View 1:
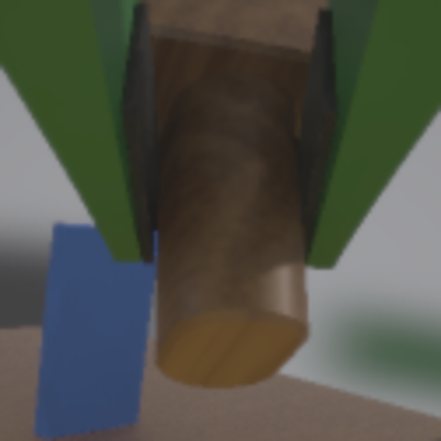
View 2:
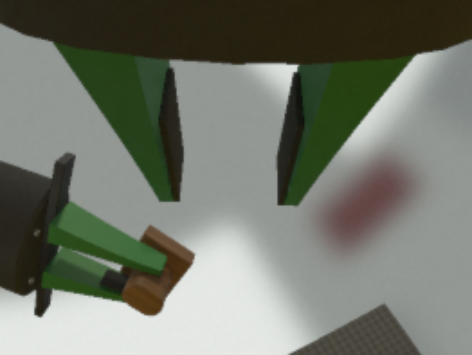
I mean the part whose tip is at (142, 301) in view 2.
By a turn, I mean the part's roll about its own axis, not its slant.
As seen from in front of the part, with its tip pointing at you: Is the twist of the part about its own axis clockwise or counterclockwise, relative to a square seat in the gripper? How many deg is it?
14.9 degrees clockwise
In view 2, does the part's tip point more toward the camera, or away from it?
Toward
